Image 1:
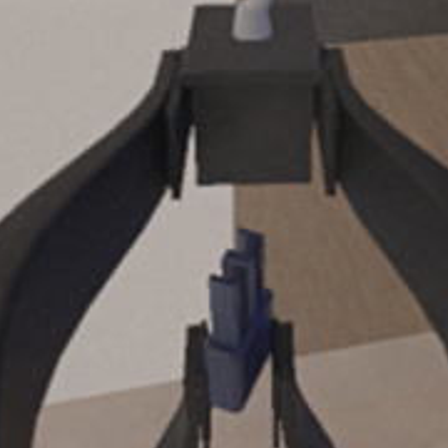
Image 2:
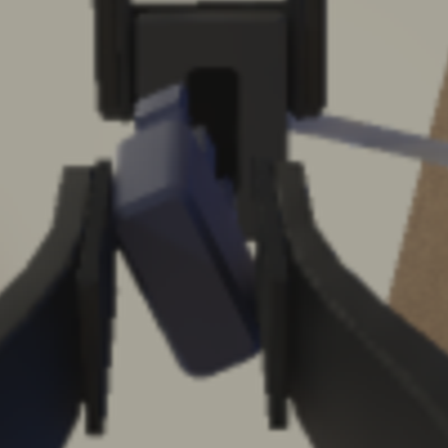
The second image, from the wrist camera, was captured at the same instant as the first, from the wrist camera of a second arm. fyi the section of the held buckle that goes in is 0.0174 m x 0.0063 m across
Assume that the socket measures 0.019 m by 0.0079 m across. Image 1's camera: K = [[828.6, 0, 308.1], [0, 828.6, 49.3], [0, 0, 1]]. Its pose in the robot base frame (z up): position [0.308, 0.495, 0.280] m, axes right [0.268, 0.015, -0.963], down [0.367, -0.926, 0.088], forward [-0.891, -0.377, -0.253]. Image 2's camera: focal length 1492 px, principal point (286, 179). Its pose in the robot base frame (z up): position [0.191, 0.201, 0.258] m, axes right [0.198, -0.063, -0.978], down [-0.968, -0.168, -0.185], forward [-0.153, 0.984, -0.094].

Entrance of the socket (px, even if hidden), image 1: (254, 143)
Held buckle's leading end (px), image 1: (237, 256)
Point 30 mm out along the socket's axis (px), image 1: (256, 265)
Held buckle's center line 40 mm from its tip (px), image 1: (241, 370)
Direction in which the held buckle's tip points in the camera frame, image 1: [0.03, -0.83, -0.56]
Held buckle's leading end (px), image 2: (185, 145)
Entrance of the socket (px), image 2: (213, 133)
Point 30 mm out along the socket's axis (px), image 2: (218, 167)
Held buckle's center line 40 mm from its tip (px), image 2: (186, 283)
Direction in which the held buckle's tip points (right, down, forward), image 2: [-0.07, -0.37, 0.93]
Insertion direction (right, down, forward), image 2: [-0.07, -0.17, 0.98]
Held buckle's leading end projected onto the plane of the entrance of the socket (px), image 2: (185, 119)
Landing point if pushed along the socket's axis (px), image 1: (234, 149)

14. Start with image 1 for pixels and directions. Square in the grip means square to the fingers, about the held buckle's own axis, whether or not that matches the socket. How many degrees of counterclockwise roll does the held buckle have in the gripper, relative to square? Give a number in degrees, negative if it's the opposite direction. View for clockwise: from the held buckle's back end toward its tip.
+24

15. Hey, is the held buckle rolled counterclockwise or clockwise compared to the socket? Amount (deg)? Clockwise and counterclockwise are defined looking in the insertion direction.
Counterclockwise, 24°

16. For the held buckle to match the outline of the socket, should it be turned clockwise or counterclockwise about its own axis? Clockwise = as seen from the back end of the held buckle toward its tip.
Clockwise

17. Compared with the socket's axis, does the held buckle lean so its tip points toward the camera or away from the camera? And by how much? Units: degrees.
Toward, 12°

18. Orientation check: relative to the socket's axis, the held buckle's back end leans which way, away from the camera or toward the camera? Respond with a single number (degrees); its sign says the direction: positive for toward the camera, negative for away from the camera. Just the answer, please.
-12

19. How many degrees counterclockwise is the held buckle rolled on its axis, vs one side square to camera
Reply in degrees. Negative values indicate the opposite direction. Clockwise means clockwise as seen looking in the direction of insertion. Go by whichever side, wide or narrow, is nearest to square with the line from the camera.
+26

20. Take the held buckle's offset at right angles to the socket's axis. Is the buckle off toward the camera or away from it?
toward

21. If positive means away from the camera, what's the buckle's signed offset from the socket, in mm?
-2.1 mm

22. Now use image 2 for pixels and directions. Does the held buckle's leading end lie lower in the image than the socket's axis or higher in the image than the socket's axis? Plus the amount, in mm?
Higher, 2.1 mm

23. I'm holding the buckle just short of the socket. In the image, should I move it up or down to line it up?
down
